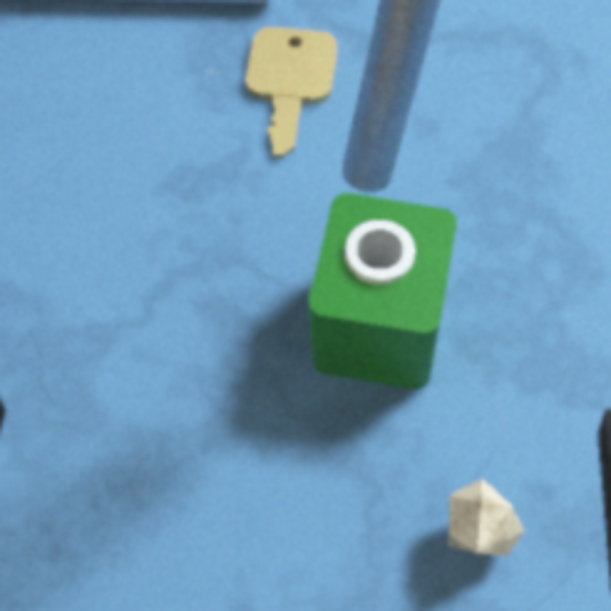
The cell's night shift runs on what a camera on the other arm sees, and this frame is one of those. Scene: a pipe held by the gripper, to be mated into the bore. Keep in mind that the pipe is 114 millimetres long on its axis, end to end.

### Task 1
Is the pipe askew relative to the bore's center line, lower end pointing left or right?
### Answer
Left
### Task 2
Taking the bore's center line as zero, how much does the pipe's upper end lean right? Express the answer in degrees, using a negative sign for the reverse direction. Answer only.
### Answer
9
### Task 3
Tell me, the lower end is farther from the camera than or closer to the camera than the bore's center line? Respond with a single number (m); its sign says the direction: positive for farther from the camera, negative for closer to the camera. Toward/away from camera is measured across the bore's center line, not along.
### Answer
-0.0013
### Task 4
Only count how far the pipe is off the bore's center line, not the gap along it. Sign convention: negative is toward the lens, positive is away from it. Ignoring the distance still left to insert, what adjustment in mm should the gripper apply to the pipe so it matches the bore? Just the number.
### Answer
1.3
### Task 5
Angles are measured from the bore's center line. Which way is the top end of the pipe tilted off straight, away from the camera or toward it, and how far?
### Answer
Away from the camera, 11 degrees
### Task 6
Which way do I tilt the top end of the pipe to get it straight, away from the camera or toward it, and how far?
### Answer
Toward the camera, 11 degrees
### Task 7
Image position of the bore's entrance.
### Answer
[379, 249]
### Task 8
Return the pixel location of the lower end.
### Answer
[366, 173]
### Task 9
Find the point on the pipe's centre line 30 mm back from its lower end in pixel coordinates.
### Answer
[397, 51]
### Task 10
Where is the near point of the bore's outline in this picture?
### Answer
[379, 270]
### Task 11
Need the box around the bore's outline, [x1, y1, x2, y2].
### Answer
[355, 228, 403, 270]
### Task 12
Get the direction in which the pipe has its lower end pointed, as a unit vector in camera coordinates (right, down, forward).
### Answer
[-0.19, 0.60, 0.78]
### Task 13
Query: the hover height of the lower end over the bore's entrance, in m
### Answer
0.0306 m
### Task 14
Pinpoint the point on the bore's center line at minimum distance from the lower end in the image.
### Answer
[384, 168]
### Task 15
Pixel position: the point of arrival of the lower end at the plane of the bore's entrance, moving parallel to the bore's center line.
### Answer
[363, 253]
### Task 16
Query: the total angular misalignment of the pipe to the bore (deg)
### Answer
14°
